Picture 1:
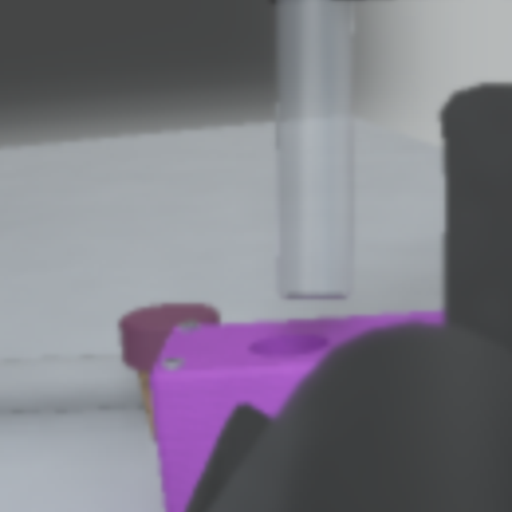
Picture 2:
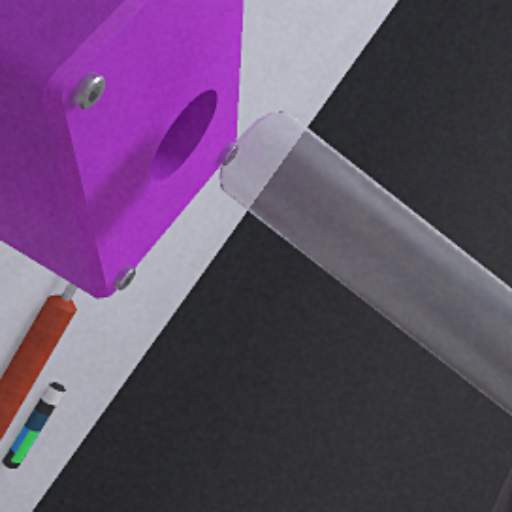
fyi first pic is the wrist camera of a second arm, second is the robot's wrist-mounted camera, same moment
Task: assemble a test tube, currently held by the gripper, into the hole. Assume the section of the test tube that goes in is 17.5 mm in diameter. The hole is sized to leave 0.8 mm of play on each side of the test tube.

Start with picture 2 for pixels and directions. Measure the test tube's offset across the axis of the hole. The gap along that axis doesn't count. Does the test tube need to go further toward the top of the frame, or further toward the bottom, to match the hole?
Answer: Further toward the bottom
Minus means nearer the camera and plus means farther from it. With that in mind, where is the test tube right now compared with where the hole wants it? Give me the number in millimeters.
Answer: -6 mm
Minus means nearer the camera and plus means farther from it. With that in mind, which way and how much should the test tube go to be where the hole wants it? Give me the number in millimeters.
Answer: +6 mm
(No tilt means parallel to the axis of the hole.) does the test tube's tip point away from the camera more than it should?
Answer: yes
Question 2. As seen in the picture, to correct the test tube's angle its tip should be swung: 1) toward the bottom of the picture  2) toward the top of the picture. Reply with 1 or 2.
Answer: 1
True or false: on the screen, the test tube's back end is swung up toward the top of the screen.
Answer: False
